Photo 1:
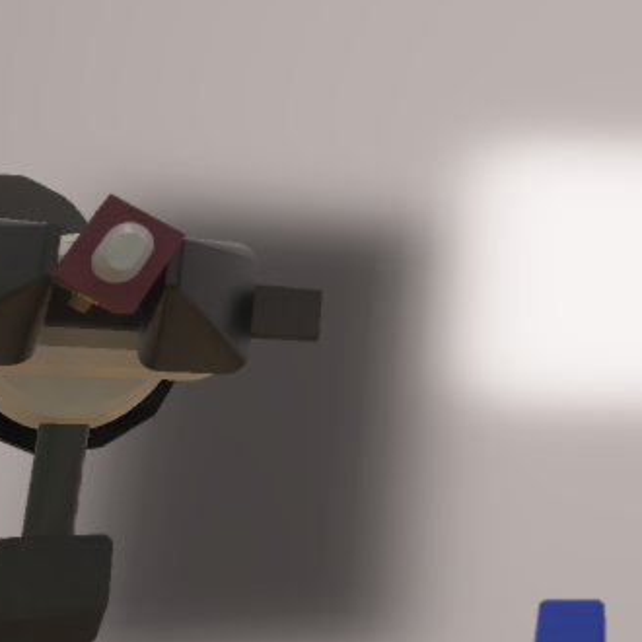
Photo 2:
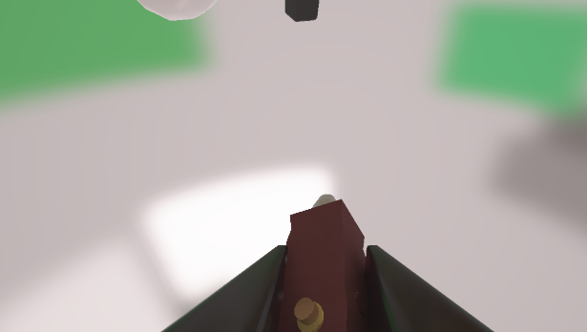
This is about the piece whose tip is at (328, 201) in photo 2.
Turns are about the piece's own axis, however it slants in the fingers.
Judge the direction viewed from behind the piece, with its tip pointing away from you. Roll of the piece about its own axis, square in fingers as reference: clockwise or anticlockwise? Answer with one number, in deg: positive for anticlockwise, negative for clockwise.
24
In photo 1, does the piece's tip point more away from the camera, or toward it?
toward
